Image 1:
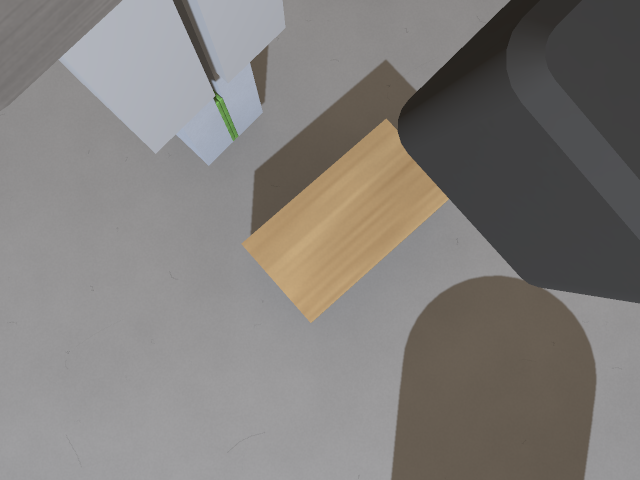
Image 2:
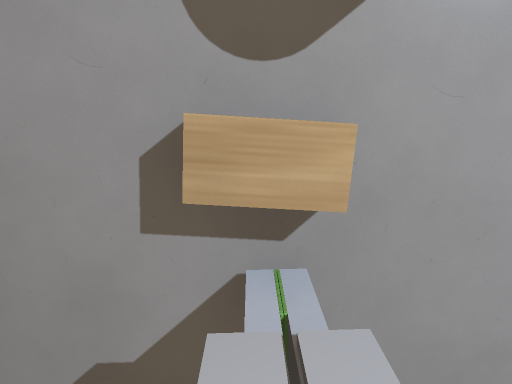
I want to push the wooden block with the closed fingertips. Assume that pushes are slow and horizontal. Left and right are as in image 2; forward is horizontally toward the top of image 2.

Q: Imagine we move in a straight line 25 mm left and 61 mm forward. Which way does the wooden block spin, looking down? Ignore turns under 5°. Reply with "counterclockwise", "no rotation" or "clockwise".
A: clockwise
